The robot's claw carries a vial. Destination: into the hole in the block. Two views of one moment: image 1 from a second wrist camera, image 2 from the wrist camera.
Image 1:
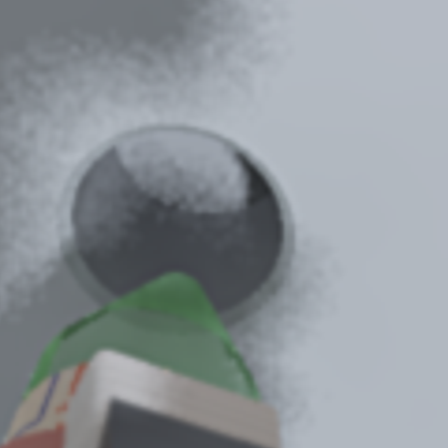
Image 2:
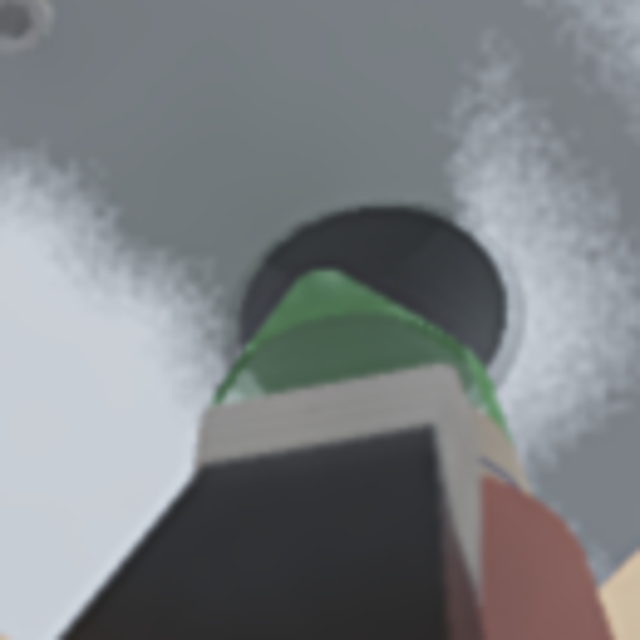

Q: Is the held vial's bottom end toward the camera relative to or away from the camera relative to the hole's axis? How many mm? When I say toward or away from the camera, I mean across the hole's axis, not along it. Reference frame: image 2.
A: Toward, 4.5 mm

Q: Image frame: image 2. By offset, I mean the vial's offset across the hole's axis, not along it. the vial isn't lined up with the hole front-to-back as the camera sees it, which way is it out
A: forward, toward the camera

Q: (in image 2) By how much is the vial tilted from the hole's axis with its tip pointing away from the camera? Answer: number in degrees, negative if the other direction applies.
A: 1

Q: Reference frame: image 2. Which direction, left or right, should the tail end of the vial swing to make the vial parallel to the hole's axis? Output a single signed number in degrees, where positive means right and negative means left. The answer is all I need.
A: 0

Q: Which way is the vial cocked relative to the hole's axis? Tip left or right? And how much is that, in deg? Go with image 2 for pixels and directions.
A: 0°
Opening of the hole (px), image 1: (174, 233)
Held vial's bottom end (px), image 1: (177, 295)
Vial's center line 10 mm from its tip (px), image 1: (159, 358)
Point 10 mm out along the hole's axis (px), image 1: (157, 291)
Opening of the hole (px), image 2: (376, 331)
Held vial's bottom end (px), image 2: (322, 299)
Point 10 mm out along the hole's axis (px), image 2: (397, 415)
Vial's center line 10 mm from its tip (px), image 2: (339, 381)
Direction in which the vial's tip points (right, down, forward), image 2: [-0.14, -0.32, 0.94]
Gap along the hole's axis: 1.4 mm
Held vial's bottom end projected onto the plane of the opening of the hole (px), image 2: (320, 288)
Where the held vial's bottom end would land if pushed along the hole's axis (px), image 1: (179, 287)

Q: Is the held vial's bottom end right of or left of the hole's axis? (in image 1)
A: Right

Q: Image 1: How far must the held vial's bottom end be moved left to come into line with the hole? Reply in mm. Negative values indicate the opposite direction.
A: 1.7
